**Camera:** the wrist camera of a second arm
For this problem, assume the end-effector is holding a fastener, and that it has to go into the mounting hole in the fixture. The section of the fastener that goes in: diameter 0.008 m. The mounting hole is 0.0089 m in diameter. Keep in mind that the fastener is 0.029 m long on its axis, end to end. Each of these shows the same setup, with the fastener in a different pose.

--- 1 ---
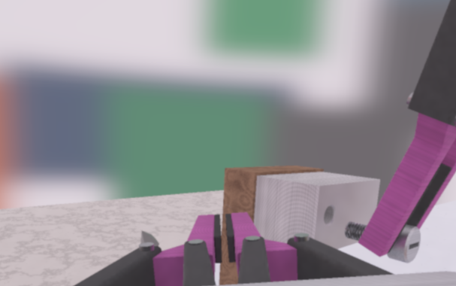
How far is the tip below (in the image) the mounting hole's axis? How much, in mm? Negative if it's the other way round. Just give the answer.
5
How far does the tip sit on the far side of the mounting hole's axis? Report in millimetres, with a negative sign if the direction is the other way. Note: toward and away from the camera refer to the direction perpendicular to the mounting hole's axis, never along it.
1
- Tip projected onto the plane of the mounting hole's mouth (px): [328, 224]
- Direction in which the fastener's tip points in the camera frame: [-0.70, -0.19, 0.69]
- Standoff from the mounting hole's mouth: 10 mm

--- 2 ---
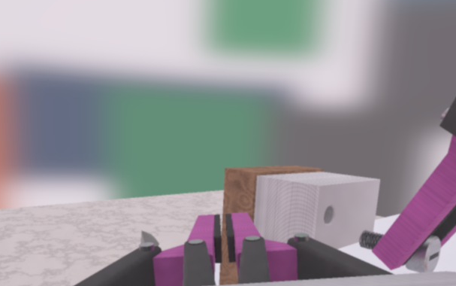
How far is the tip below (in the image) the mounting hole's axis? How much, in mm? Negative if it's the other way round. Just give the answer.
7
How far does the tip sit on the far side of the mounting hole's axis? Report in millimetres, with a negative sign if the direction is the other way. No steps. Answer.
-2
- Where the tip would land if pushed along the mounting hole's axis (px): [324, 228]
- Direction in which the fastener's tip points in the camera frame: [-0.69, -0.18, 0.70]
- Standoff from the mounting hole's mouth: 19 mm

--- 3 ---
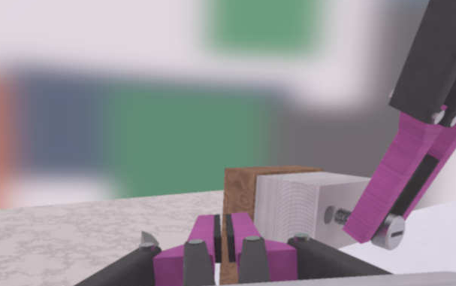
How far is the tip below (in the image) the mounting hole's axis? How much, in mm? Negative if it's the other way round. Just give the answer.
-1
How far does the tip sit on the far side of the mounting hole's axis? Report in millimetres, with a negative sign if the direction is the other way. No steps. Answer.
4
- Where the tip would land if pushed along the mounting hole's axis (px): [333, 214]
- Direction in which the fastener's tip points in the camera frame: [-0.64, -0.26, 0.73]
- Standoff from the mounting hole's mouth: 3 mm

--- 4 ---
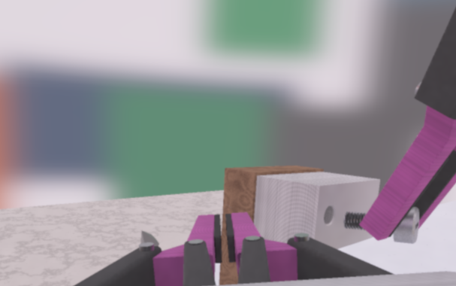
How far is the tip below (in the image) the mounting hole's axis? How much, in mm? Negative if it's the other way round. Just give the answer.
0
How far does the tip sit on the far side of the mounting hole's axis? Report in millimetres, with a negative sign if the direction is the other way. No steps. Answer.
-3
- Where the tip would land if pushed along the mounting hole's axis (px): [326, 215]
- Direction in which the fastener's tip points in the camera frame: [-0.85, -0.07, 0.53]
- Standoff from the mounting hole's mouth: 10 mm

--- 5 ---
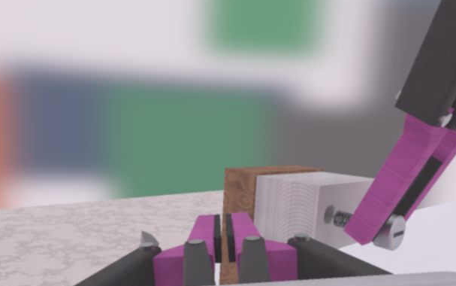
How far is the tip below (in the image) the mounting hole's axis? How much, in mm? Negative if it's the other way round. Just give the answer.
0
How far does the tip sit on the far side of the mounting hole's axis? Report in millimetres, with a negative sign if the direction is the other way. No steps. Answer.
1
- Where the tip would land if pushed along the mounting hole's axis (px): [330, 216]
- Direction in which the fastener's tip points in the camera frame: [-0.69, -0.22, 0.69]
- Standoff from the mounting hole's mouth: 3 mm
